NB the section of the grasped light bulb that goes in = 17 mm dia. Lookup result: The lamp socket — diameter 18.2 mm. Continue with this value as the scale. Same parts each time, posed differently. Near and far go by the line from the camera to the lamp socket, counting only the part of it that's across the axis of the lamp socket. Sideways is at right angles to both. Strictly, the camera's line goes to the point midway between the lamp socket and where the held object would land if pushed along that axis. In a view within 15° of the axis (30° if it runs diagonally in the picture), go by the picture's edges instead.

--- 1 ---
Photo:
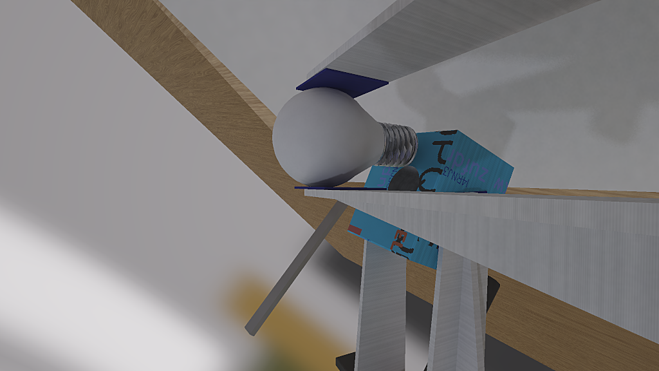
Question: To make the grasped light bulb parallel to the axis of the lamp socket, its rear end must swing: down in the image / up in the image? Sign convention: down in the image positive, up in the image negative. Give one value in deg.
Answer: -18

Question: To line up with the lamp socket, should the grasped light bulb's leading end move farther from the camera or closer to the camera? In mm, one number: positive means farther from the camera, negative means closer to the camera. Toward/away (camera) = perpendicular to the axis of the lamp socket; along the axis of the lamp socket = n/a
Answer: -5.8

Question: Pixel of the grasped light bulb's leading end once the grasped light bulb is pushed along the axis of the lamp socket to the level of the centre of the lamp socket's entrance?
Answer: [412, 151]

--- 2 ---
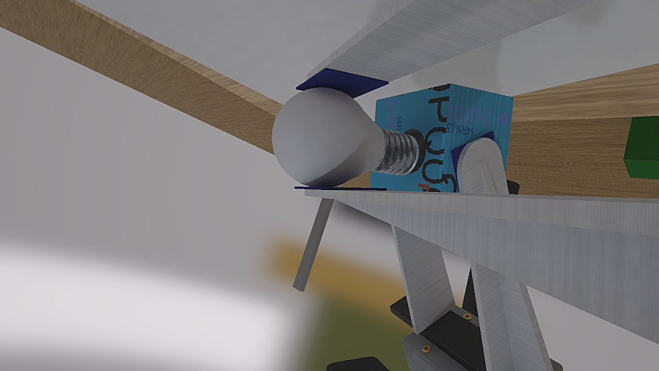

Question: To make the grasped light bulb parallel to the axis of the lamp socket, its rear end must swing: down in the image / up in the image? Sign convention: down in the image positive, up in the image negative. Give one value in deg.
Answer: 5

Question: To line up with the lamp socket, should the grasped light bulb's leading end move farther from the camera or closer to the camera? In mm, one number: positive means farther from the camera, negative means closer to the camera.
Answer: 1.3

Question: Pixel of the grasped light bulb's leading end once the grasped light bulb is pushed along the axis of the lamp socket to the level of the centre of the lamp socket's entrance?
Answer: [411, 155]
